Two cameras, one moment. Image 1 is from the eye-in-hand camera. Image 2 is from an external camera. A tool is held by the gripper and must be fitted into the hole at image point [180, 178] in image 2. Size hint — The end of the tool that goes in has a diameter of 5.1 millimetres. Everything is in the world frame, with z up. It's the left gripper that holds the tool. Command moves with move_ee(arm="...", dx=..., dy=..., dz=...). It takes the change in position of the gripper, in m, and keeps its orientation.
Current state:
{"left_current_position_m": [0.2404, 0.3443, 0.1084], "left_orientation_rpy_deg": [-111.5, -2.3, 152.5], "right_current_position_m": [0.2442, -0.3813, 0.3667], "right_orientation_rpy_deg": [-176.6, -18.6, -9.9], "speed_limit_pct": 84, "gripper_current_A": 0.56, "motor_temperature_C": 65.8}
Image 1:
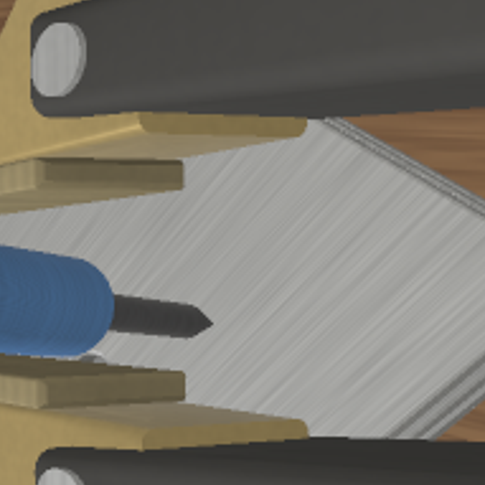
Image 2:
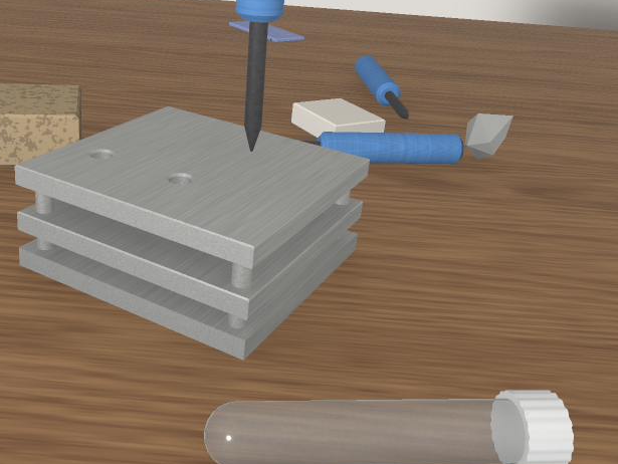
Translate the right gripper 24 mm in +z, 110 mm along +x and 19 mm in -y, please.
move_ee(arm="right", dx=0.1100, dy=-0.0190, dz=0.0240)
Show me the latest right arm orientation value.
[-176.6, -18.6, -9.9]
